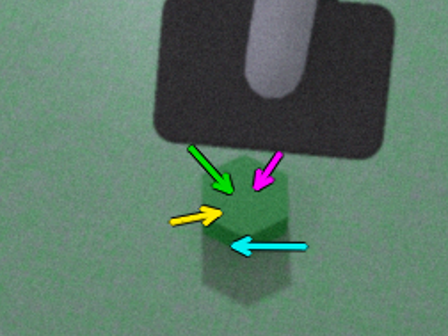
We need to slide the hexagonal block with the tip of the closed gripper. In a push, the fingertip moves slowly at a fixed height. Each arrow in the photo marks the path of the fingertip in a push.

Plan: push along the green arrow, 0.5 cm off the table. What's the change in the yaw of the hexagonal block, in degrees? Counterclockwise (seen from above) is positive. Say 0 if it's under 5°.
0
